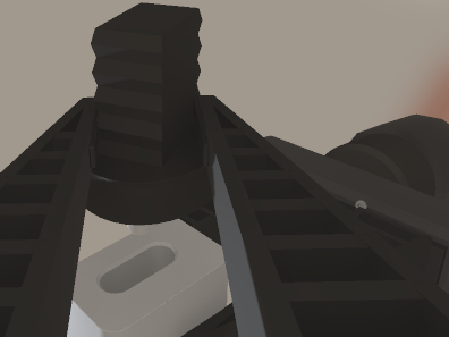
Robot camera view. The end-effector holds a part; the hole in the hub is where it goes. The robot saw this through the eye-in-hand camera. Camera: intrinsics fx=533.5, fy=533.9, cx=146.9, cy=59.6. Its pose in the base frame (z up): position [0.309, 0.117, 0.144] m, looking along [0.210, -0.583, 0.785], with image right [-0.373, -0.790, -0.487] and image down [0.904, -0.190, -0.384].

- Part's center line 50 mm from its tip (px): (150, 54)
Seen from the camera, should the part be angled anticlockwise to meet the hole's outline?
No
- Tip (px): (151, 210)
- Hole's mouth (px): (138, 265)
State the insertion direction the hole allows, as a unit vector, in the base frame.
[0.92, -0.38, -0.12]
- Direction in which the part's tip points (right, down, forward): [0.01, 0.94, 0.34]
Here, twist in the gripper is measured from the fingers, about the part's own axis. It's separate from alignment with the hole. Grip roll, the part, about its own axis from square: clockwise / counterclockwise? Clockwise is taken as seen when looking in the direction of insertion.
Clockwise
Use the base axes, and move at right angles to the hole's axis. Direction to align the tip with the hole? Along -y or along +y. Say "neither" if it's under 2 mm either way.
neither
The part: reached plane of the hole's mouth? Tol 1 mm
No
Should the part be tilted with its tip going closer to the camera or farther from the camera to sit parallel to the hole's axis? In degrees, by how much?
Closer, 1°
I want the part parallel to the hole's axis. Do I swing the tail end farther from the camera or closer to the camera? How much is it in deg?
Farther, 1°
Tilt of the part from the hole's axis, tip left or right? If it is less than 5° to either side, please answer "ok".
ok
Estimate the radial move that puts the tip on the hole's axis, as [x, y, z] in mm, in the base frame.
[1.3, 1.0, 6.8]
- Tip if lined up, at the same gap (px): (136, 201)
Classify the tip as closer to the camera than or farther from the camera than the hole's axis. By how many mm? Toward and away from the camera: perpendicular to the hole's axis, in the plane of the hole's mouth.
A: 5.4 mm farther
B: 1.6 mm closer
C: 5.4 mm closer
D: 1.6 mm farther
C
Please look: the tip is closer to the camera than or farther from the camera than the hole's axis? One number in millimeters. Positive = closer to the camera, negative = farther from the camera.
5.4
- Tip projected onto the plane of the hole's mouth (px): (152, 276)
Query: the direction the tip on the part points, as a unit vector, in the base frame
[0.92, -0.38, -0.10]
